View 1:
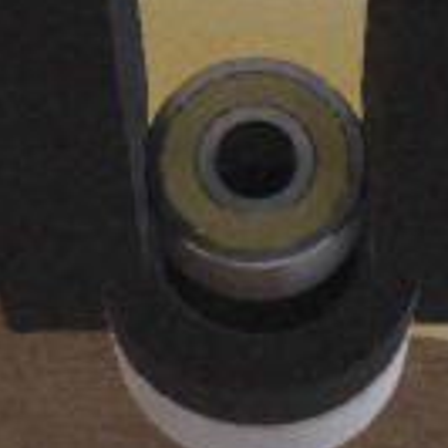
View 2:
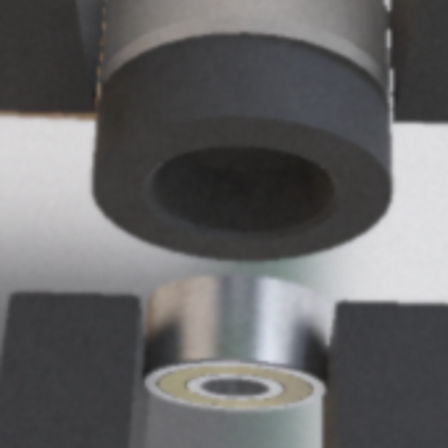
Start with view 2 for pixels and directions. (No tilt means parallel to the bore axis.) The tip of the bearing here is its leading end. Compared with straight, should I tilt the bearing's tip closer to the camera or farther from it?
Farther from the camera.

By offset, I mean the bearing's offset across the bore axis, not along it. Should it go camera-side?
Yes.
